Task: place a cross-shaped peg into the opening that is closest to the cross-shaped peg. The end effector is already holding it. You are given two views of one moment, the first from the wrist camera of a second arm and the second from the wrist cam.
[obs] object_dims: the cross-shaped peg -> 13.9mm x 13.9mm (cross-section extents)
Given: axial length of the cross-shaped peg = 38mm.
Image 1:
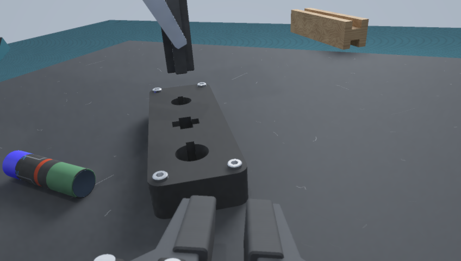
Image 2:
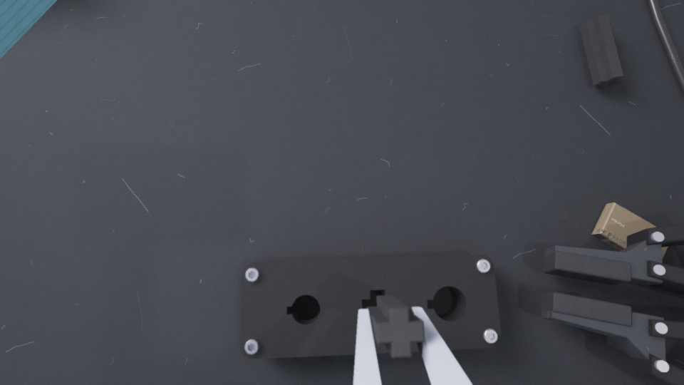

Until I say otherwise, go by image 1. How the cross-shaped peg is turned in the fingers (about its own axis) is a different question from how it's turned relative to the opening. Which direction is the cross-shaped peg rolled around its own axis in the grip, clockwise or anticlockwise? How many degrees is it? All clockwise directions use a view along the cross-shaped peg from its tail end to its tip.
0°
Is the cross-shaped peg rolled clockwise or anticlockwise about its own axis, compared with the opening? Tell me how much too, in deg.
0°
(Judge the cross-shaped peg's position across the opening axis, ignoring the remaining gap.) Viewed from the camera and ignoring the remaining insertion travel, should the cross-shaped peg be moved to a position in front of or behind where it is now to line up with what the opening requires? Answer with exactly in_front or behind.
in_front
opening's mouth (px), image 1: (185, 122)
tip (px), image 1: (180, 70)
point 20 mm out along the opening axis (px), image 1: (181, 88)
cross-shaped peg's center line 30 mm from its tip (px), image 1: (173, 10)
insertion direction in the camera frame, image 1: [0.05, 0.89, 0.46]
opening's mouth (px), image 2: (378, 306)
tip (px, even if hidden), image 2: (384, 313)
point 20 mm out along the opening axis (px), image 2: (384, 312)
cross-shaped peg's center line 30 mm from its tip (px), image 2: (396, 327)
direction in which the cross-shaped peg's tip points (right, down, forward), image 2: [-0.01, 0.18, 0.98]
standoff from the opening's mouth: 29.6 mm
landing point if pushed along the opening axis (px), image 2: (375, 304)
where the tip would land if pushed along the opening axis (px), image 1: (187, 121)
